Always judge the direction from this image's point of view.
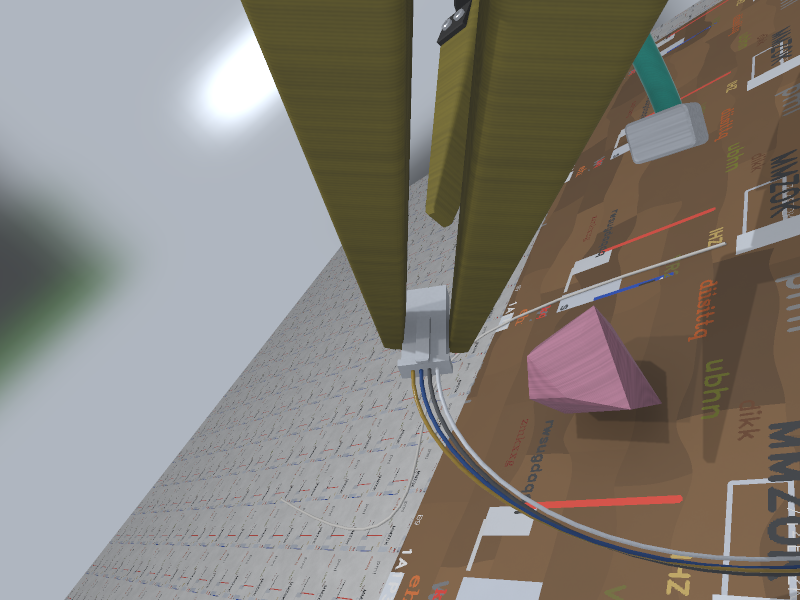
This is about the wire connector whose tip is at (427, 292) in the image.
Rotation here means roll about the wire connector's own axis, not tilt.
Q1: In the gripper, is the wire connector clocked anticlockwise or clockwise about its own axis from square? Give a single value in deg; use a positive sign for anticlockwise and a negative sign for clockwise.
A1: 15
